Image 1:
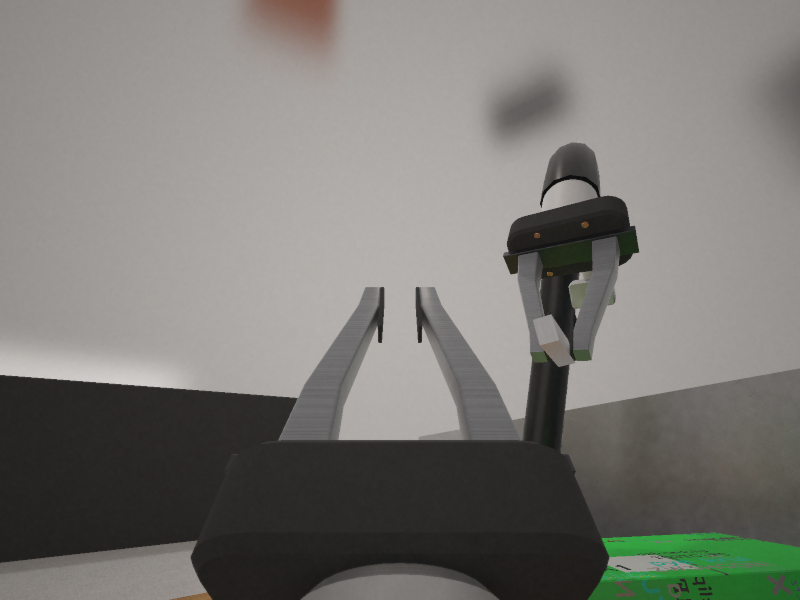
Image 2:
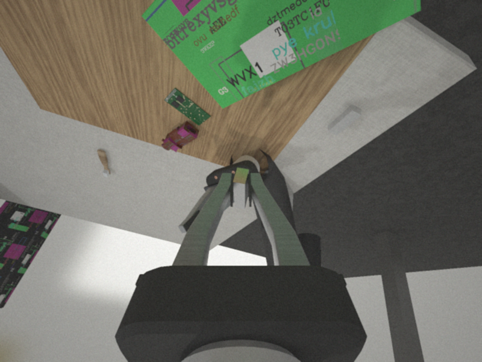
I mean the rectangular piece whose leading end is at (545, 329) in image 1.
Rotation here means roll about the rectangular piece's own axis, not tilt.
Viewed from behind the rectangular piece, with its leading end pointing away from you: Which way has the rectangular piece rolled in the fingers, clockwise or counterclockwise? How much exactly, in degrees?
Clockwise, 13°
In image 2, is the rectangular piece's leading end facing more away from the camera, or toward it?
Away
